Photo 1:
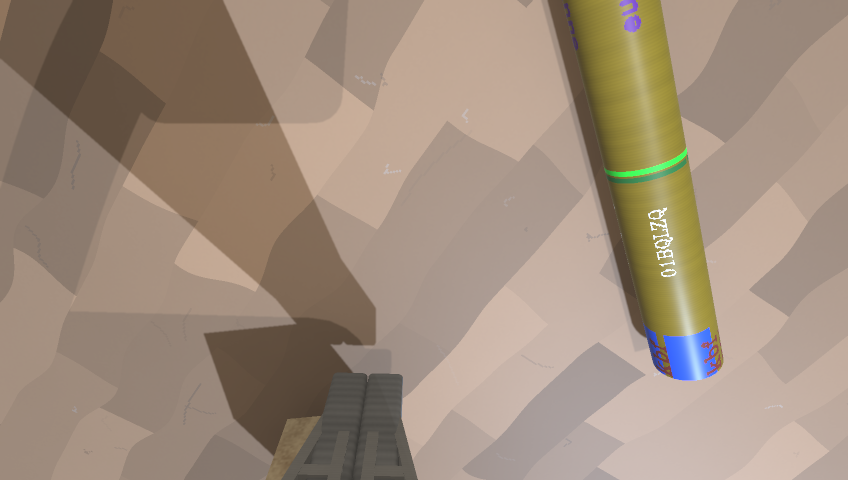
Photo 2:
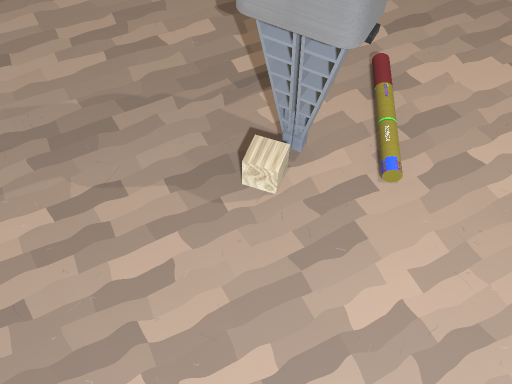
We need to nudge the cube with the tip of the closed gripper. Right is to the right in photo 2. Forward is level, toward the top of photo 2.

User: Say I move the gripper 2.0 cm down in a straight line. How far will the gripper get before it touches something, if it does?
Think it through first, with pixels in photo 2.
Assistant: Path of the gripper's tip: (294, 143) to (292, 159)
Height above the table: 1.2 cm to -0.9 cm
After 1.3 cm, a finger hits the table at (304, 152).
Answer: About 1.3 cm
